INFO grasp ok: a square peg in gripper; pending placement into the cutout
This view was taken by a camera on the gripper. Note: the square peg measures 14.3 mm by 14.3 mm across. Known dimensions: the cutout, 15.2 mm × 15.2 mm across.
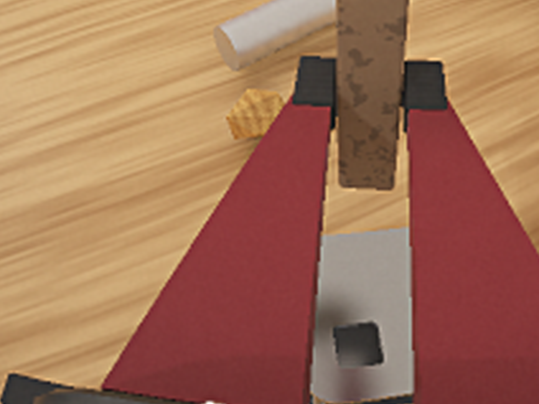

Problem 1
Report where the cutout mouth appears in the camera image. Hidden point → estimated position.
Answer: [358, 345]

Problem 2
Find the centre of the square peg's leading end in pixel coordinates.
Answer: [367, 168]

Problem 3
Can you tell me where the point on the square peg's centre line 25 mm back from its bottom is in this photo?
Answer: [370, 95]

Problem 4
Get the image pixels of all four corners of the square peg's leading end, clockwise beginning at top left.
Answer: [342, 146], [396, 150], [394, 190], [337, 187]

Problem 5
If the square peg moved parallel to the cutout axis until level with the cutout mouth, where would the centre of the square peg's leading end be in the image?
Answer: [346, 261]

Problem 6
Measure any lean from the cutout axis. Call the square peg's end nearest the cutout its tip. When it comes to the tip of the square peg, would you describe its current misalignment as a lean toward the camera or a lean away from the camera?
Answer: Toward

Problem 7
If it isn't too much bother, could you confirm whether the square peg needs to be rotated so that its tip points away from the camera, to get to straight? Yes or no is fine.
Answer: Yes

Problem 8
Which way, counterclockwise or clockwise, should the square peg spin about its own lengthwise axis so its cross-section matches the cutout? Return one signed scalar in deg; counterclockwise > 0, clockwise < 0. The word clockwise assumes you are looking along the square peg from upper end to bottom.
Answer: 14

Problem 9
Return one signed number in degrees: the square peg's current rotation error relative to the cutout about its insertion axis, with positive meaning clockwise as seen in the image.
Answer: 14

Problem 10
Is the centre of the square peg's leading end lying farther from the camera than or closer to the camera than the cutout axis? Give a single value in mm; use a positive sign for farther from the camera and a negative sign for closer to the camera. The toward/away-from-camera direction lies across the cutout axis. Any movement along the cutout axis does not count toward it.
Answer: 28

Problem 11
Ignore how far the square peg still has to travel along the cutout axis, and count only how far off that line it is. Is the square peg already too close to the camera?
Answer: No

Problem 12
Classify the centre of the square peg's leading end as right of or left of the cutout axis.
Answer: left

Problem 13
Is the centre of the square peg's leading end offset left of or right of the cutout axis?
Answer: left

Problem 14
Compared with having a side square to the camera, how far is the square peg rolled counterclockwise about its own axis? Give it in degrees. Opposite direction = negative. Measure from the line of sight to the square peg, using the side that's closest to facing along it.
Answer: -2

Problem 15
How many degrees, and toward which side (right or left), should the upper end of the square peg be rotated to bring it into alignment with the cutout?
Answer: 8° to the right

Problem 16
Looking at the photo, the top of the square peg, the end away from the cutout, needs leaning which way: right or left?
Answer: right
